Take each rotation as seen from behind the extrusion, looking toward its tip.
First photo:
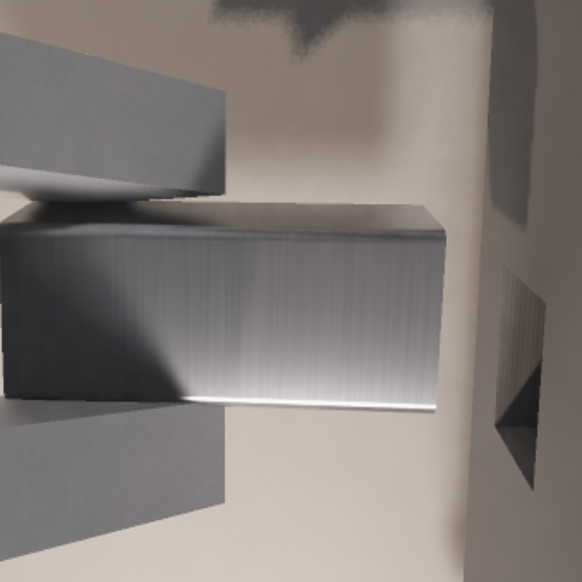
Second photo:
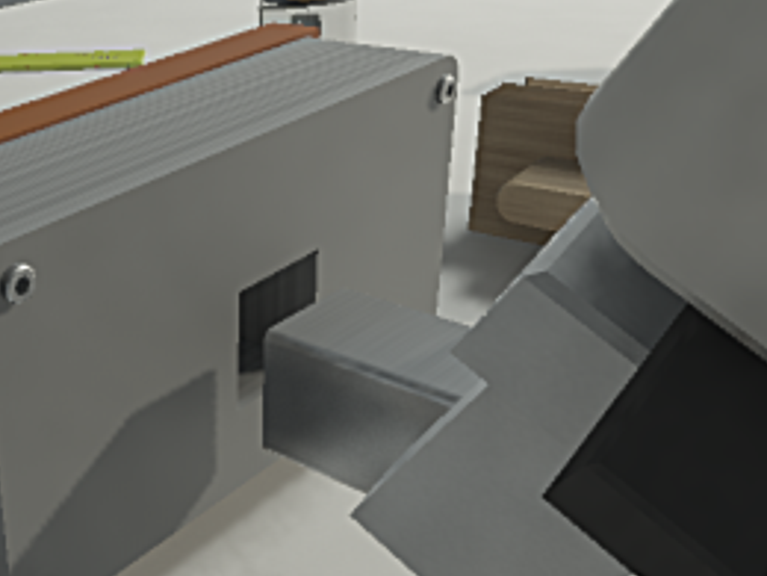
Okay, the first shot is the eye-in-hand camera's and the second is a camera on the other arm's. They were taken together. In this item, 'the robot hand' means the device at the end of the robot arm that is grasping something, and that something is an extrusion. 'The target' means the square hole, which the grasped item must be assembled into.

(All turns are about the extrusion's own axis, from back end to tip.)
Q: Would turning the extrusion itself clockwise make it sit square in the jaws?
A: No
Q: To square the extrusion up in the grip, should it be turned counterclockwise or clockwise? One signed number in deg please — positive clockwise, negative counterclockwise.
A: -13.2
